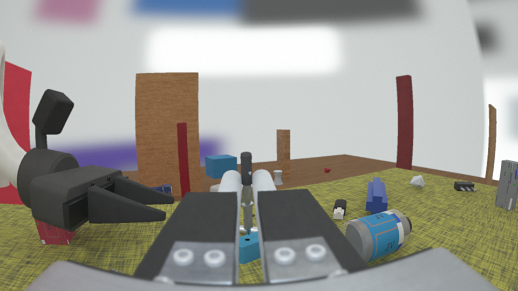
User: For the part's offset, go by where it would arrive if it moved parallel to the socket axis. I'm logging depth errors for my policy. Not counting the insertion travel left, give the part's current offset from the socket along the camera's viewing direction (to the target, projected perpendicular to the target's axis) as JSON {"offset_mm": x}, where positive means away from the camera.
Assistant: {"offset_mm": 3.8}
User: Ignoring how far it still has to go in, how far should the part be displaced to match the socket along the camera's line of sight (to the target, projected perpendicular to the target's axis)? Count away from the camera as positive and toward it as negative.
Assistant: -3.8 mm
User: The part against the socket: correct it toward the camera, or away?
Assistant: toward the camera
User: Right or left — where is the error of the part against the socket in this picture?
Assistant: Right
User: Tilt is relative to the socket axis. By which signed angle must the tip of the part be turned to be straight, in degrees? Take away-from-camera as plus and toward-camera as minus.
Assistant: -20°
